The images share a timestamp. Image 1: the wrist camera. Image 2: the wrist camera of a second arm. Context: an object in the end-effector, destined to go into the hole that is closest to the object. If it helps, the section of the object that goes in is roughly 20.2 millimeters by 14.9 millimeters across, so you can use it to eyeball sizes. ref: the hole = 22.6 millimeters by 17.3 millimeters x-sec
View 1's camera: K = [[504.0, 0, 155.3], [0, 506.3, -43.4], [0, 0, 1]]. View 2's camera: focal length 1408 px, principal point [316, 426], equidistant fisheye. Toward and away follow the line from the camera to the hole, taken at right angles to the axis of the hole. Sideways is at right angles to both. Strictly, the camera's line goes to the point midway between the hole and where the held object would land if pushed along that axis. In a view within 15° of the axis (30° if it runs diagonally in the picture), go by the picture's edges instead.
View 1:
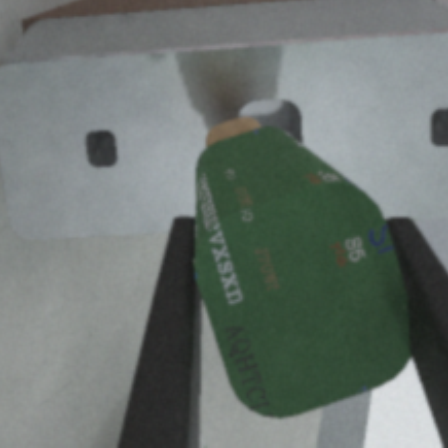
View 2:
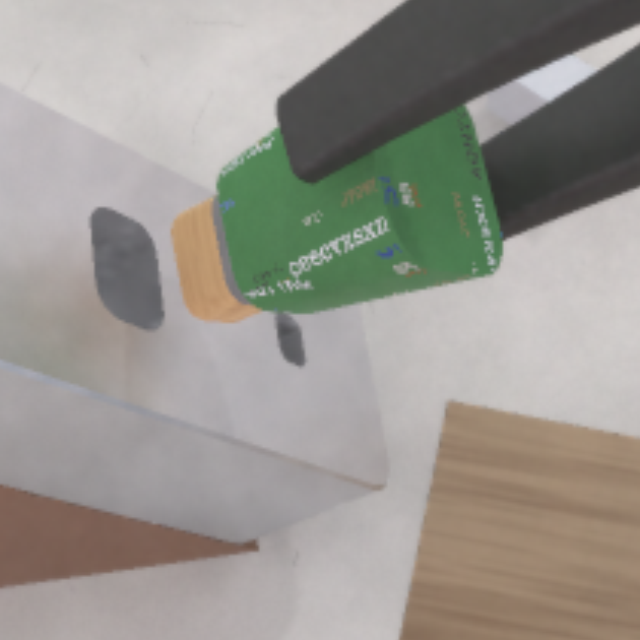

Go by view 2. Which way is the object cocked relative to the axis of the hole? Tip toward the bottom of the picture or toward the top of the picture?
Up

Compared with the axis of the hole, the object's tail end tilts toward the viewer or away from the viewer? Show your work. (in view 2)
Tip at [205, 269]
50 mm back along its center line: [430, 168]
If it were straight, that would be at [441, 147]
The difference has a component of 16.7 px toward the viewer
At about 2.33 px/mm, that's 16.7 / 2.33 = 7.2 mm
Its tail end leans asin(7.2 / 50) = 8° that way, so its tip points away from the viewer
Answer: Toward

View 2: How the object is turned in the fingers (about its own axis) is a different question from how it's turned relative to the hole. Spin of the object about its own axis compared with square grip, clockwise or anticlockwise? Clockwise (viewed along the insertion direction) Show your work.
Across its tip, its midline runs from [195, 218] to [215, 321]
Square in the fingers, that would run from [204, 220] to [206, 319]
So it's rolled about 13° anticlockwise
Answer: Anticlockwise

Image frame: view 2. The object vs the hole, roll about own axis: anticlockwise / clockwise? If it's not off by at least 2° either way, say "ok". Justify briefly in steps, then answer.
Across its tip, its midline runs from [195, 218] to [215, 321]
Matched to the hole, that would run from [203, 220] to [207, 319]
So it's rolled about 12° anticlockwise
Answer: Anticlockwise

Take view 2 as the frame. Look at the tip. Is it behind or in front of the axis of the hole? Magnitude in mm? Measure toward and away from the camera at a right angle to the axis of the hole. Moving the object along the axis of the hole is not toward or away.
Behind, 7.2 mm

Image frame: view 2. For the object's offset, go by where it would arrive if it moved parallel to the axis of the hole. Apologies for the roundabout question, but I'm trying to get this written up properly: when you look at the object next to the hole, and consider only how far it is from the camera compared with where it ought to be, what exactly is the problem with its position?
It's too far from the camera
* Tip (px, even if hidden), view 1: [239, 156]
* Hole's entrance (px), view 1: [270, 138]
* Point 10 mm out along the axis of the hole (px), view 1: [278, 159]
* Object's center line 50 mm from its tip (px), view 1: [305, 298]
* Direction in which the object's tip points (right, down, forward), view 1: [-0.04, -0.06, 1.00]
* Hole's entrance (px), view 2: [127, 268]
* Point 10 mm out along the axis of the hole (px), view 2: [169, 245]
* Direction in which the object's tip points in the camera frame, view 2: [-0.75, 0.25, 0.62]
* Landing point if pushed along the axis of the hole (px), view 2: [165, 290]
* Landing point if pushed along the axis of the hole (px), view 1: [235, 136]
